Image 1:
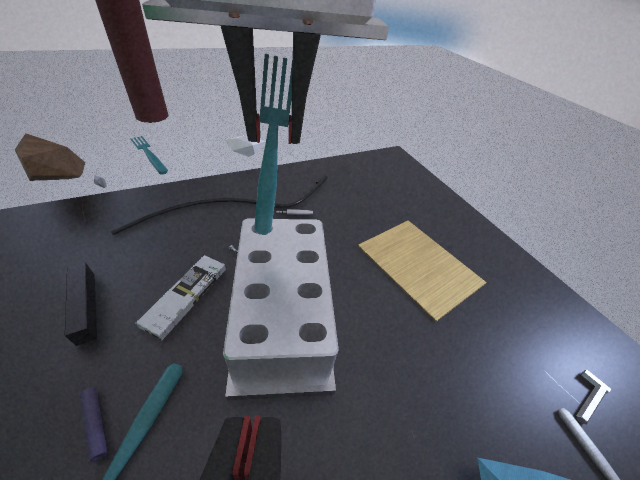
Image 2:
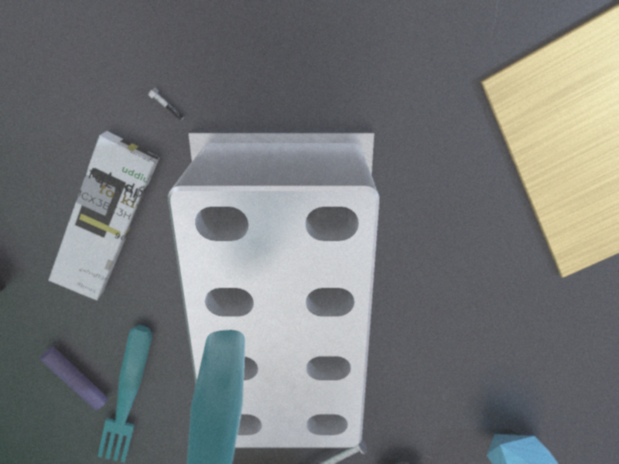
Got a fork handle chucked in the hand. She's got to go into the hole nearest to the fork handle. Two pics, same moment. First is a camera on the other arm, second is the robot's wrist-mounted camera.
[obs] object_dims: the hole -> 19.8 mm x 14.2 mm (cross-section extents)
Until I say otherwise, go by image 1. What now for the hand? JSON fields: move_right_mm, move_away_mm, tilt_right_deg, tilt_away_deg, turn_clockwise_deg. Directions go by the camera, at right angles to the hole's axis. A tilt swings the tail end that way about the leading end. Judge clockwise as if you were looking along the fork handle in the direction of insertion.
{"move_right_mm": -3.4, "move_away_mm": -2.9, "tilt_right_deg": -8, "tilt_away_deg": -13, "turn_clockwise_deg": 0}
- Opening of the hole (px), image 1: (259, 256)
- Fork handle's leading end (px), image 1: (262, 233)
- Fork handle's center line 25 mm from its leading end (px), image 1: (265, 205)
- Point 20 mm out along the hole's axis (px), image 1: (258, 240)
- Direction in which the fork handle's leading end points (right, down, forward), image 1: [-0.18, 0.83, 0.52]
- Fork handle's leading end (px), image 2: (226, 336)
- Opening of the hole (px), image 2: (229, 302)
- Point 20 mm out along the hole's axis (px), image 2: (220, 334)
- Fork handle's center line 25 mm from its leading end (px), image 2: (221, 373)
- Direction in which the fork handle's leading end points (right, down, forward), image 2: [-0.12, -0.23, 0.97]
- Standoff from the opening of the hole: 25 mm
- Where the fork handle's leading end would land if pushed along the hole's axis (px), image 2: (236, 295)
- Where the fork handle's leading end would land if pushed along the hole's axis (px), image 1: (263, 253)
